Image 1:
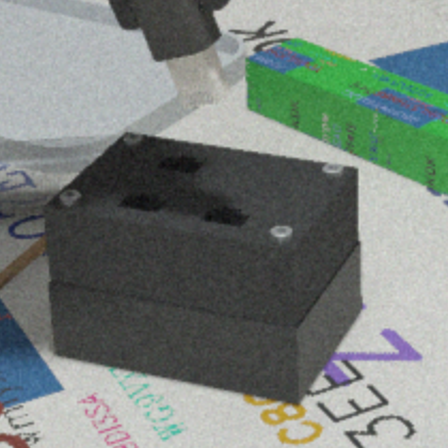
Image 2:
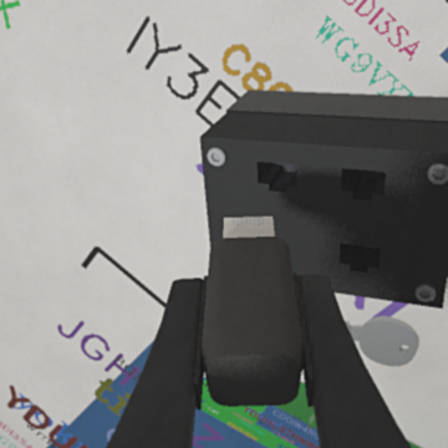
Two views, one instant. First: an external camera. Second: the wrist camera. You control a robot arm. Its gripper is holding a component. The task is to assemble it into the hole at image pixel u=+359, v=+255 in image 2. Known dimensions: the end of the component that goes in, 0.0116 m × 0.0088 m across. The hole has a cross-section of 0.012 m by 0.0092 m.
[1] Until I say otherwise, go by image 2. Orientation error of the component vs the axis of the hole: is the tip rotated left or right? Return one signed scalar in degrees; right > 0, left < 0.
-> -18

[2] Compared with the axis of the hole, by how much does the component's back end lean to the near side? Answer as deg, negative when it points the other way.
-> 7

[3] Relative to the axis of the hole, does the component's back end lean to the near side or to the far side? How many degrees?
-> near side, 7°

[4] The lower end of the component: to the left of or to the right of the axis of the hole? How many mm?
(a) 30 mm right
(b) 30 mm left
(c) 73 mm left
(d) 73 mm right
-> b

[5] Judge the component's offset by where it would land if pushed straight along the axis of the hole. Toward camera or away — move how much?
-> 15 mm away from the camera.
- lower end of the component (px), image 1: (208, 101)
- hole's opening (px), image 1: (180, 165)
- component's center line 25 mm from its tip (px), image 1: (174, 13)
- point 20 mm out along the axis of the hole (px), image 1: (176, 101)
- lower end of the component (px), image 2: (248, 228)
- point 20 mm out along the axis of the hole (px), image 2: (347, 293)
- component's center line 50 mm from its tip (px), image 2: (253, 370)
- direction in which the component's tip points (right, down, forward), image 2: [0.01, -0.48, 0.87]
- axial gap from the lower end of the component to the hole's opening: 35 mm
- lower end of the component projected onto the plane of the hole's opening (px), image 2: (286, 172)
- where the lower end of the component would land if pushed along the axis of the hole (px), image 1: (214, 217)

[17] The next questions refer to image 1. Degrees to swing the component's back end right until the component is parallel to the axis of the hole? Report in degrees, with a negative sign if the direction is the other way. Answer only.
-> 17

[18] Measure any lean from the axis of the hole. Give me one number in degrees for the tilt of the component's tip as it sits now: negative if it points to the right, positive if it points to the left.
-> -17°
